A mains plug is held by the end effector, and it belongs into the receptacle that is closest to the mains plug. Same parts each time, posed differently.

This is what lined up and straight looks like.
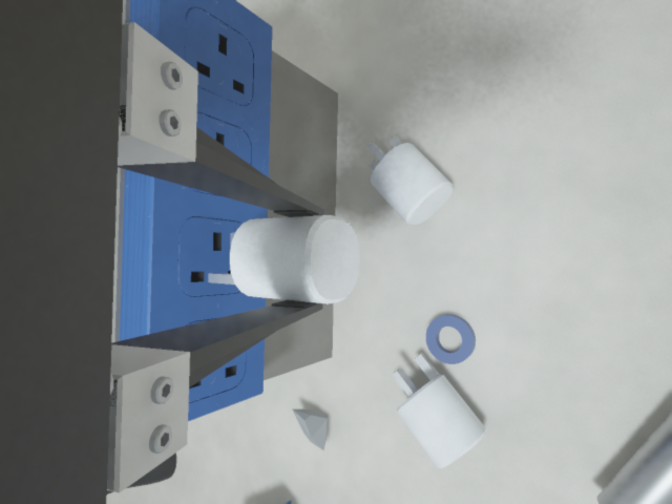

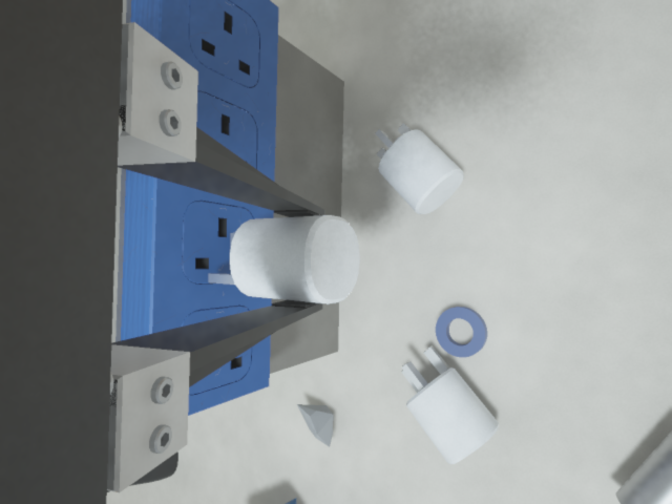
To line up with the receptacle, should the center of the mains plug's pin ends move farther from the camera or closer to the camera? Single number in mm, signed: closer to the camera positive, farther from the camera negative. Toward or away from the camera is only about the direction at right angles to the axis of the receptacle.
3.7
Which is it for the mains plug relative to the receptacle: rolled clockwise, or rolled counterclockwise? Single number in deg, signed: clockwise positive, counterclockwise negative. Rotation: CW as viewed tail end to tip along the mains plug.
-0.2
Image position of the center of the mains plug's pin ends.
(232, 257)
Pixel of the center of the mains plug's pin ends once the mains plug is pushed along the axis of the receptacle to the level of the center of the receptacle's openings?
(228, 257)

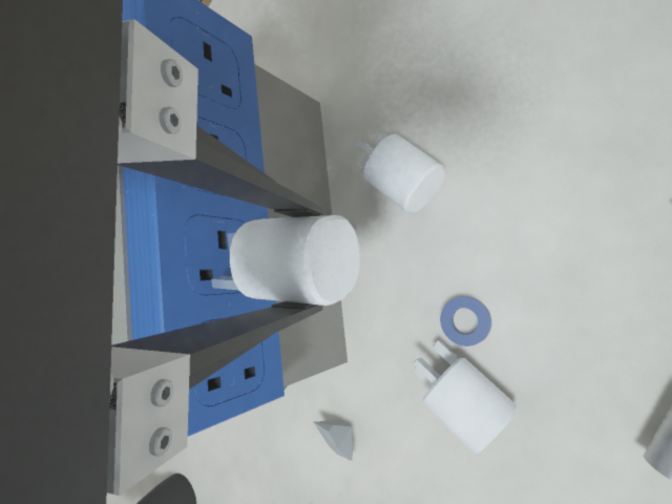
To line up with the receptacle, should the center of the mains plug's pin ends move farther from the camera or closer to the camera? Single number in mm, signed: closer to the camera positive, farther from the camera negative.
-0.6
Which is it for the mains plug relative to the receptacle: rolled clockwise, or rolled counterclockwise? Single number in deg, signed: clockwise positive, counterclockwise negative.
-10.9
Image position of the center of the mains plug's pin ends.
(232, 257)
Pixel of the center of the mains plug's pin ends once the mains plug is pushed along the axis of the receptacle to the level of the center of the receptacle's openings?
(223, 259)

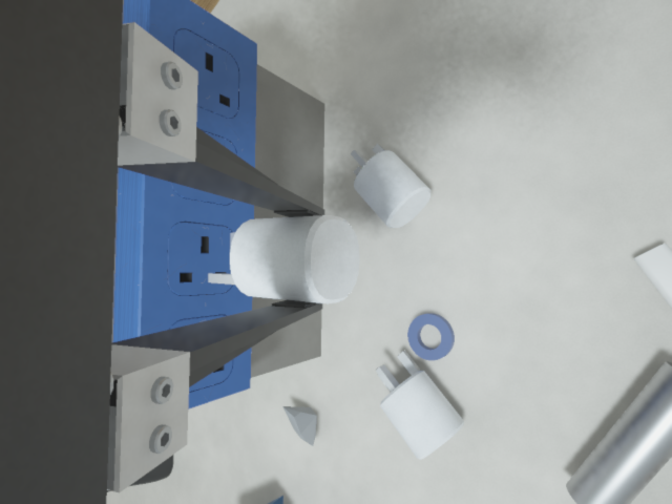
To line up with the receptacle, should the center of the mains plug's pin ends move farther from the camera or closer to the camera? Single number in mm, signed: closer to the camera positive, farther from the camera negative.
-5.6
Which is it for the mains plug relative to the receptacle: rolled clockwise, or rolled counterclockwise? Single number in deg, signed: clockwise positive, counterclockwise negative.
-0.4
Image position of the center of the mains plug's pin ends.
(232, 257)
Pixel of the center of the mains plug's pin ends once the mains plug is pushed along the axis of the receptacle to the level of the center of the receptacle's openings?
(195, 257)

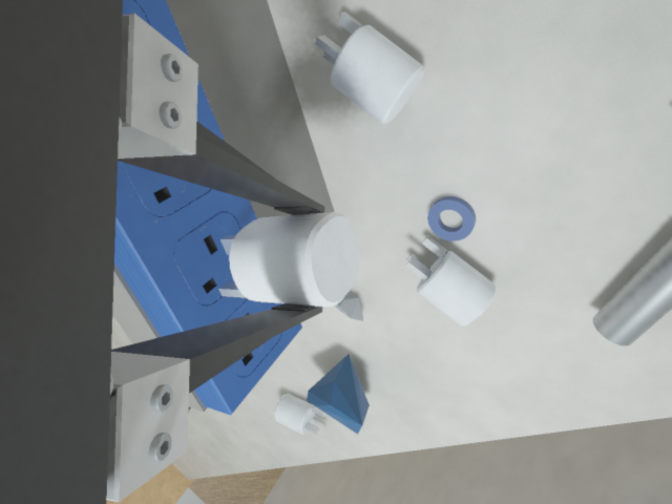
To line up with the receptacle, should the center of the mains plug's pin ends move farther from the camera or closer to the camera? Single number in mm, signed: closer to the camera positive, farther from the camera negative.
-3.5
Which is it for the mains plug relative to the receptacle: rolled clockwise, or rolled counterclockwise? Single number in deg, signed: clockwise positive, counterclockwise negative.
1.8
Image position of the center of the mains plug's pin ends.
(232, 258)
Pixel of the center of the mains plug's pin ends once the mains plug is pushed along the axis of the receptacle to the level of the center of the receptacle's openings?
(211, 258)

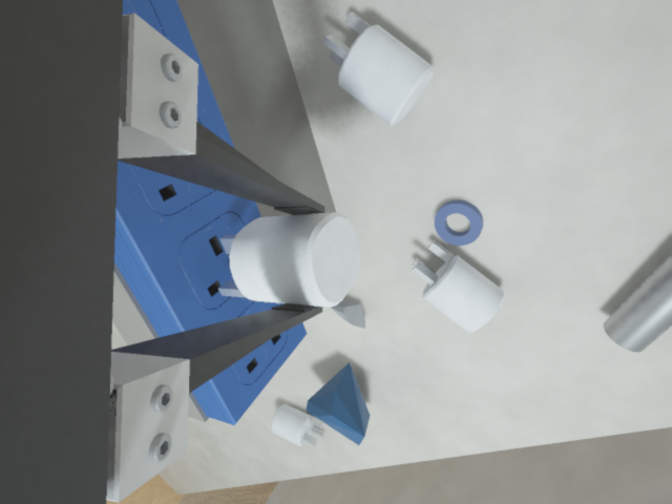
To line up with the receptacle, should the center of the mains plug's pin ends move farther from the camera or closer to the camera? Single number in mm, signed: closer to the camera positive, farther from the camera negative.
-0.1
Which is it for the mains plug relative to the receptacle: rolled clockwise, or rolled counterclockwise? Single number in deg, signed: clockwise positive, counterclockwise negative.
0.0
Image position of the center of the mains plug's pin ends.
(231, 258)
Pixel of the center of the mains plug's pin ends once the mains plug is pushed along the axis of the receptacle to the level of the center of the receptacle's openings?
(222, 258)

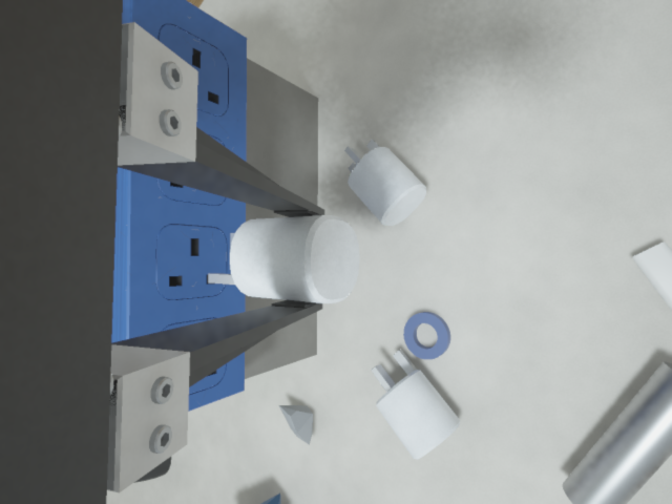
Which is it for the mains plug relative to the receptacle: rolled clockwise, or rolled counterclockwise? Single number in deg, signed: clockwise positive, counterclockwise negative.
1.0
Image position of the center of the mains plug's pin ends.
(232, 257)
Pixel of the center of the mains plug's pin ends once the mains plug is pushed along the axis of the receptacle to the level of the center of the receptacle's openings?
(194, 257)

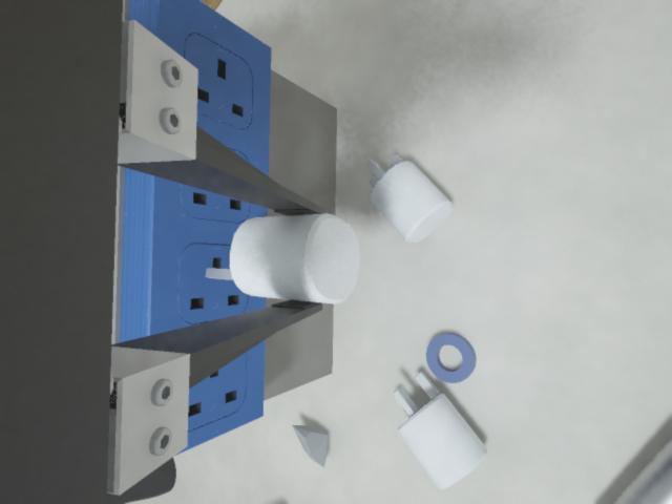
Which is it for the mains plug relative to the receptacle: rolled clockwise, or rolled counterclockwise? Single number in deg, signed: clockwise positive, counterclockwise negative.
9.5
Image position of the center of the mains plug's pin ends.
(232, 257)
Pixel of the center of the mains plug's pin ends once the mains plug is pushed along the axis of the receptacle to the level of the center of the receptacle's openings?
(217, 257)
